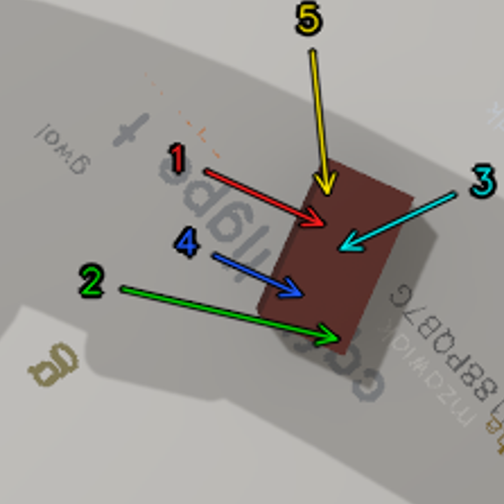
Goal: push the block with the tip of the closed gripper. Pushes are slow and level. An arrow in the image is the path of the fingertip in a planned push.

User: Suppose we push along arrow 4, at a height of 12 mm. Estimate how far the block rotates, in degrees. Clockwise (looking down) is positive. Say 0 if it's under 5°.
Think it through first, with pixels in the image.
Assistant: The push goes from [214, 255] to [299, 294].
In the image, it goes mostly right.
The center of mass is at [333, 253].
The push's line passes below the center of mass.
Pushing right, below the center of mass, turns it counterclockwise.
Answer: -25
